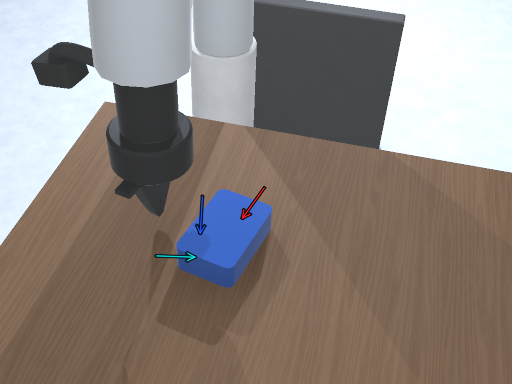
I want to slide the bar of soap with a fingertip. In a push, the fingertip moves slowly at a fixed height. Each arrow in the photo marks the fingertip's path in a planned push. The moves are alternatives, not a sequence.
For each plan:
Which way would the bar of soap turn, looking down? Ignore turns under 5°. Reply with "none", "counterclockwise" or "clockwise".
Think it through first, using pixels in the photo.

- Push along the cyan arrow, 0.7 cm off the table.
Center of mass: (225, 236)
Path: (156, 255) to (194, 257)
Looking along the push, its line passes 2.2 cm right of the center of mass.
Pushing on the right turns it counterclockwise.
Answer: counterclockwise

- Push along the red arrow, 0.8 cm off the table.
Center of mass: (225, 236)
Path: (264, 187) to (242, 218)
Looking along the push, its line passes 0.1 cm left of the center of mass.
That leaves almost no lever to turn it.
Answer: none
